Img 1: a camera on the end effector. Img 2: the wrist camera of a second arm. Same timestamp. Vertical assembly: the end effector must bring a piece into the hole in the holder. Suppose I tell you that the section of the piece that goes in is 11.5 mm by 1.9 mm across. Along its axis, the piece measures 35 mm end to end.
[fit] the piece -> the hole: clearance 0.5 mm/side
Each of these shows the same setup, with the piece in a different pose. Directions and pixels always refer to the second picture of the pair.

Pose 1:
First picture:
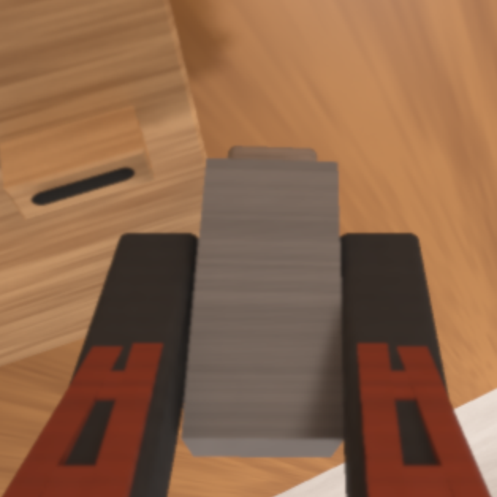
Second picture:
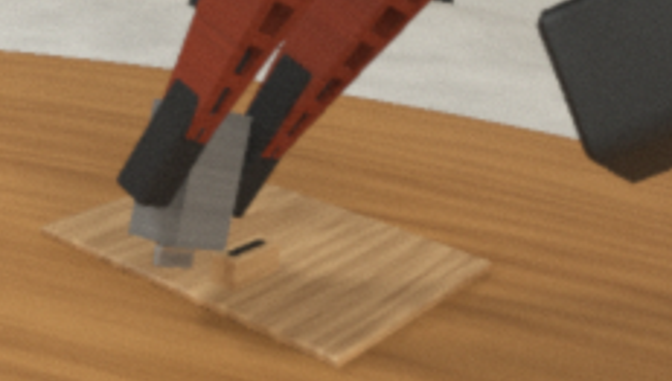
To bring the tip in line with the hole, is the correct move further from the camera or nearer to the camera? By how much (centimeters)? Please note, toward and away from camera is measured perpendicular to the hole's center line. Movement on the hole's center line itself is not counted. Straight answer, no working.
further, 1.67 cm
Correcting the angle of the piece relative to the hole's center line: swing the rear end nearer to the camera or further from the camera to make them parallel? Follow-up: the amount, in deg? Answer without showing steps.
nearer, 19°
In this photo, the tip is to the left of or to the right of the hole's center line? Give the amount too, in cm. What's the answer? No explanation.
left, 1.65 cm
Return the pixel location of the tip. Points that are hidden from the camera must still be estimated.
(171, 266)
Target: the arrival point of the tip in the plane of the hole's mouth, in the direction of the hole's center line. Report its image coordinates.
(171, 275)
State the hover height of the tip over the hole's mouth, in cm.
0.20 cm

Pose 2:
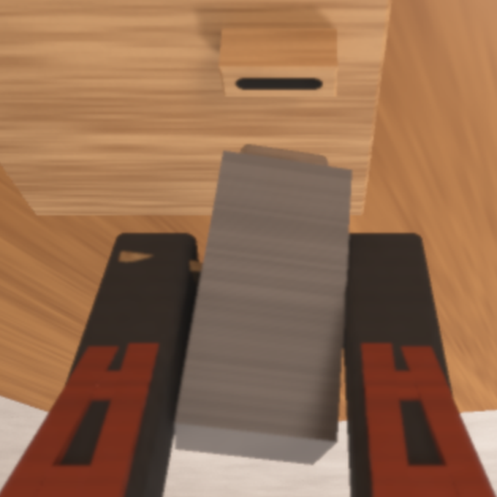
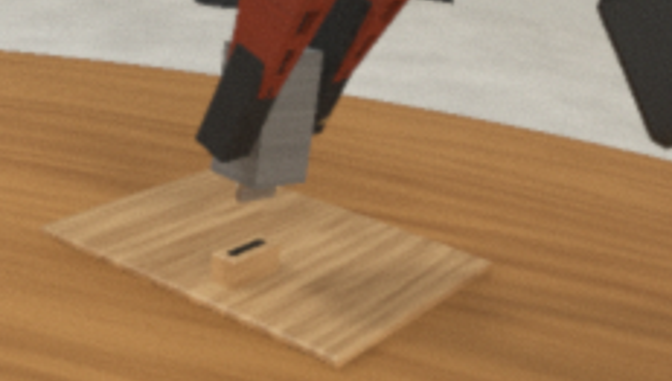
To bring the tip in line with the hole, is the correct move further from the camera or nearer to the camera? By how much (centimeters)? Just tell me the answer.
further, 0.24 cm
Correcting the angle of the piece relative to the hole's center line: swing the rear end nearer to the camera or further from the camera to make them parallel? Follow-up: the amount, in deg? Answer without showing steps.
nearer, 4°
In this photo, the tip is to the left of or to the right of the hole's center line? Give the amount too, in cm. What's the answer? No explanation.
right, 0.12 cm
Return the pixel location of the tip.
(255, 199)
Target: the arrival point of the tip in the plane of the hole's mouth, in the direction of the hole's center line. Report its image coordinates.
(251, 251)
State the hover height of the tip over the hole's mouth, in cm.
1.30 cm

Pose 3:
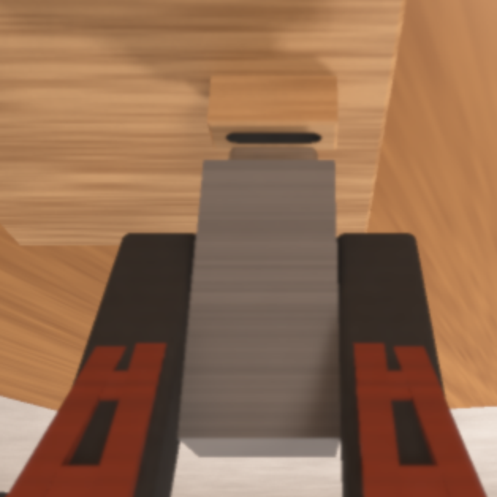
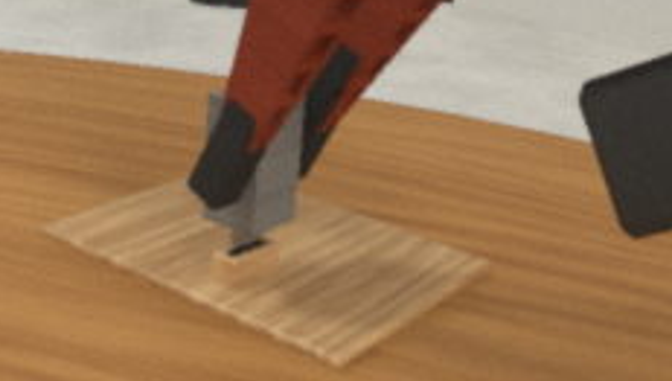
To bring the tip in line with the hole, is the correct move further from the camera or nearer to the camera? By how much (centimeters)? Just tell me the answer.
0.00 cm
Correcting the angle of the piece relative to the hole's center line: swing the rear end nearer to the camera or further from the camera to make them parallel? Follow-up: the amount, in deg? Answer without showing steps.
0°
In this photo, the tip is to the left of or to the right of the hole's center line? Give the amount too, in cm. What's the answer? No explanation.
0.00 cm
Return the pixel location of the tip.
(247, 240)
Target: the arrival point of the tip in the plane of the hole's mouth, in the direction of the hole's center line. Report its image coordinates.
(247, 247)
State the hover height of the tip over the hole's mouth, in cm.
0.18 cm

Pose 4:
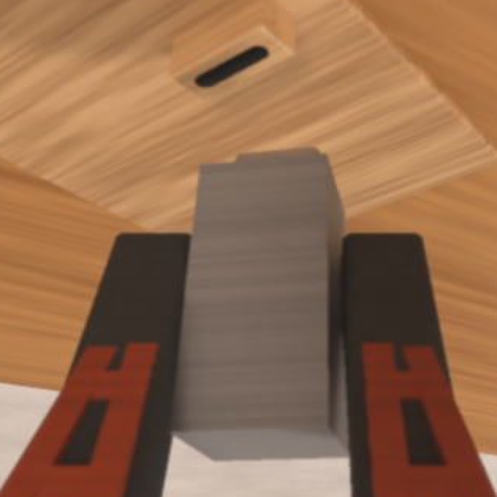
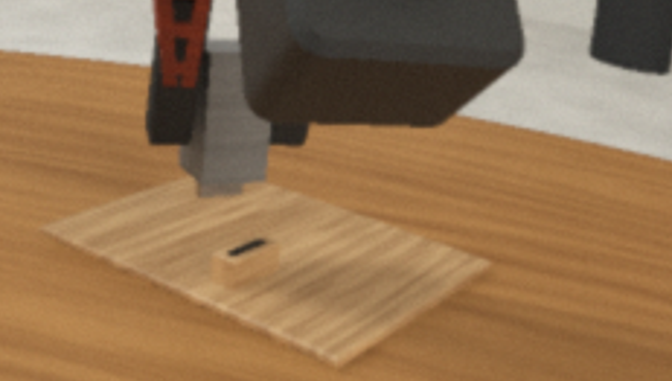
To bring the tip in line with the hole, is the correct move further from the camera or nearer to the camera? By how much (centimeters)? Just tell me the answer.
nearer, 0.20 cm
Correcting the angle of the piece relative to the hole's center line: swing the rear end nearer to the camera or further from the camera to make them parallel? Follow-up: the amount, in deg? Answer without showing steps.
nearer, 2°
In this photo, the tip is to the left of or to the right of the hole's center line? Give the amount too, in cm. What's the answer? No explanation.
left, 0.70 cm
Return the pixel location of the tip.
(219, 195)
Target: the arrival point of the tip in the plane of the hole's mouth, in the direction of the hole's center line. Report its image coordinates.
(217, 242)
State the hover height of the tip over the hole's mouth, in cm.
1.18 cm

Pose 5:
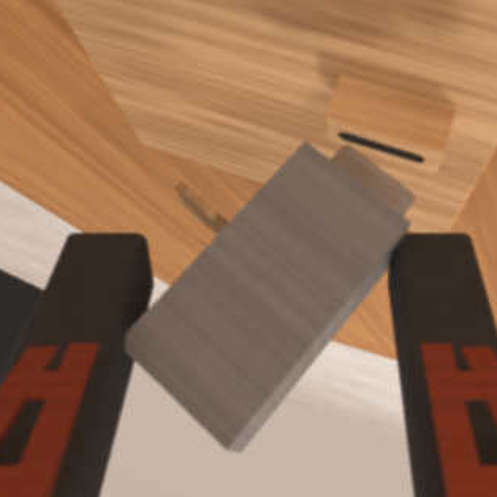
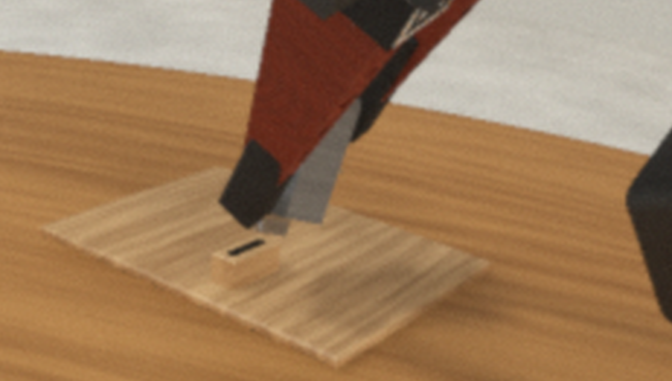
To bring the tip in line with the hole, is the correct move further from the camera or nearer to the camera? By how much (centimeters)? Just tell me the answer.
further, 0.54 cm
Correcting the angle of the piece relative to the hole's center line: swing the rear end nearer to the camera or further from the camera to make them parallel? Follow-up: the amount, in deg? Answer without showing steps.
nearer, 16°
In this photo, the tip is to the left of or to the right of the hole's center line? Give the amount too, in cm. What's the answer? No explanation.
right, 0.51 cm
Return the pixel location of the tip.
(270, 233)
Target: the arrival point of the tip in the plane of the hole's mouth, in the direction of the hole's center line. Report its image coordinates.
(268, 258)
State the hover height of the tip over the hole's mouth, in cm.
0.61 cm
